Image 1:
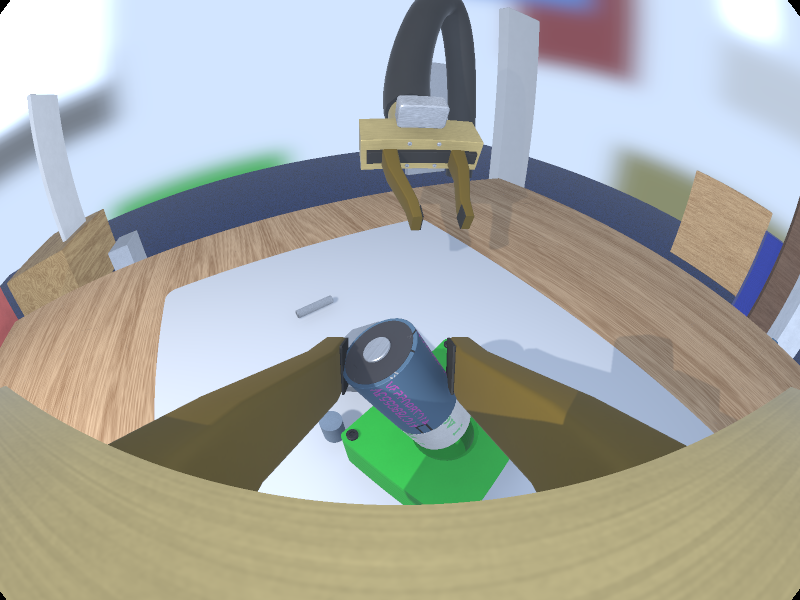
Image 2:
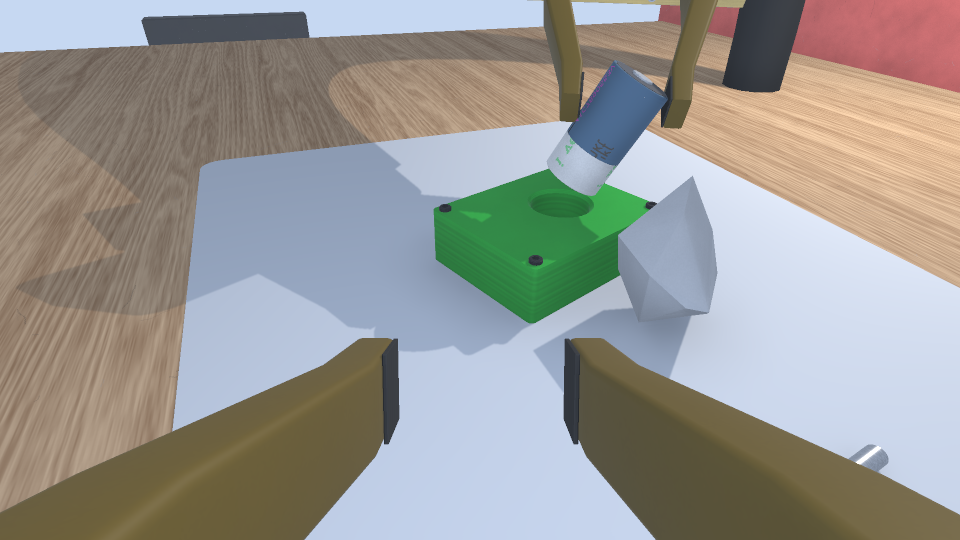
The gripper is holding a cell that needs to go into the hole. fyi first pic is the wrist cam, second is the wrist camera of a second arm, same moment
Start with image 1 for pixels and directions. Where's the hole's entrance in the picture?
(445, 430)
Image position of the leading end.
(439, 419)
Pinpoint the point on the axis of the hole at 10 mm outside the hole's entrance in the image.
(447, 421)
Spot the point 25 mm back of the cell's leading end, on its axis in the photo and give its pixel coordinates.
(418, 397)
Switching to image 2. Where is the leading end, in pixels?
(571, 177)
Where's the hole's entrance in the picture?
(560, 202)
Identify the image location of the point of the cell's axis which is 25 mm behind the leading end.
(598, 139)
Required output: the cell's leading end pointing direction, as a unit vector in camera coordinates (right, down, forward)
[-0.48, 0.70, 0.53]
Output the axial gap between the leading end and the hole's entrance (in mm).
14.9
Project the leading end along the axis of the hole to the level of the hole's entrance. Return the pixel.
(568, 201)
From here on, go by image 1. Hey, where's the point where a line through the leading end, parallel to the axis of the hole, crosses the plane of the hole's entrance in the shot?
(437, 433)
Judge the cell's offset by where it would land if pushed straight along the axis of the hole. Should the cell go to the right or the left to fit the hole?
It should go to the right.
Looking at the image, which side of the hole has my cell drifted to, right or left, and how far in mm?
Left, 3.9 mm
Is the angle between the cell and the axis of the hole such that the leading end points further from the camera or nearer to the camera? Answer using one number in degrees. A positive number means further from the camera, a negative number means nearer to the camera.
+10
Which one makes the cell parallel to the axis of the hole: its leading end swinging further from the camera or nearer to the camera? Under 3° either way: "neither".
nearer
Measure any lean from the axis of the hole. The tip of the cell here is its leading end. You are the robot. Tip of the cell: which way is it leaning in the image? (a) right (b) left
a
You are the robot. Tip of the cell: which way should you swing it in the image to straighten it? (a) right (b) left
b
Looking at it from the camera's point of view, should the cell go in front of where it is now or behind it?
behind
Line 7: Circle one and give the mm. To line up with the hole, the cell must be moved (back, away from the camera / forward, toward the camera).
Back, away from the camera, 3.1 mm
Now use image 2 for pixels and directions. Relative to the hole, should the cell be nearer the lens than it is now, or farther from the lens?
Nearer
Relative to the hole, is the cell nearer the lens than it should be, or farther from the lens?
Farther
